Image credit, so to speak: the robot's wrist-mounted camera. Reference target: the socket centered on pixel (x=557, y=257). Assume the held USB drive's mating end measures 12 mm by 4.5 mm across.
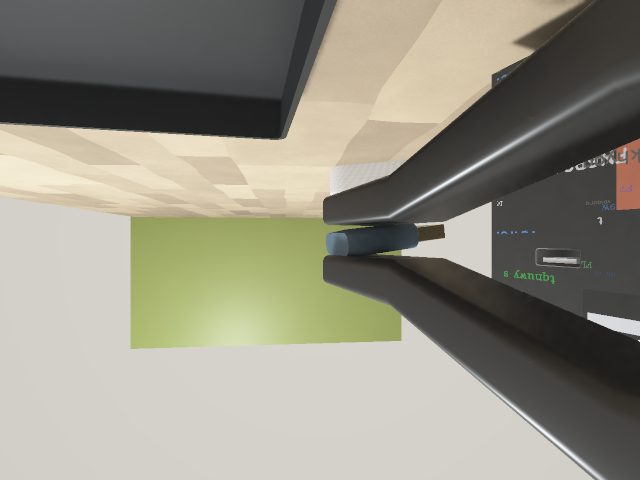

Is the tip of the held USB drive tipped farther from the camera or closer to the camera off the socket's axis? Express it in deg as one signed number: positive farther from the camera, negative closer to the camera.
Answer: 0.1

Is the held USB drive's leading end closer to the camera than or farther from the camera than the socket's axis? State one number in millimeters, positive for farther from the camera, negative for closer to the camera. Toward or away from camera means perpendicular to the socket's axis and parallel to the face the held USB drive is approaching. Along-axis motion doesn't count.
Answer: 24.5

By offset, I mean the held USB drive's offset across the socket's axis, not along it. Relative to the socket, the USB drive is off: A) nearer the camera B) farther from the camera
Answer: B
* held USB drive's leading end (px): [431, 231]
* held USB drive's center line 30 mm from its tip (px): [353, 242]
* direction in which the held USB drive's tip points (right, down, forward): [0.91, -0.11, 0.41]

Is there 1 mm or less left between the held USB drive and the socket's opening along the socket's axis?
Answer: no
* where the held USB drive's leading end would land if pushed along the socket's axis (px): [486, 232]
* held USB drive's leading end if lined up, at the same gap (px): [496, 259]
